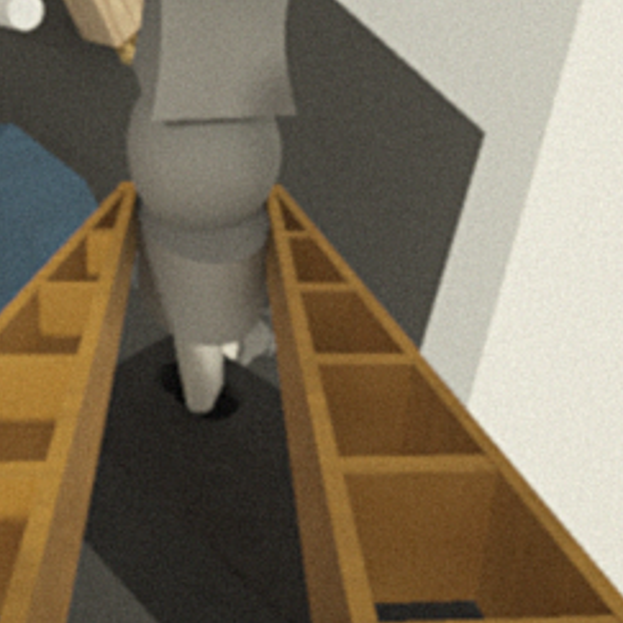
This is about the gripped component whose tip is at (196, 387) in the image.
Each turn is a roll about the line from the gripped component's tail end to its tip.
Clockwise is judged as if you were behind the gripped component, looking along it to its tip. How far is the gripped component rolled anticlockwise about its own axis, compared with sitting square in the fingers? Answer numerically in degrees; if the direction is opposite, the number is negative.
11
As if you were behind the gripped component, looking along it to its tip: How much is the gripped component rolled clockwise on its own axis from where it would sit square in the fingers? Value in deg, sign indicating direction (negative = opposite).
-11
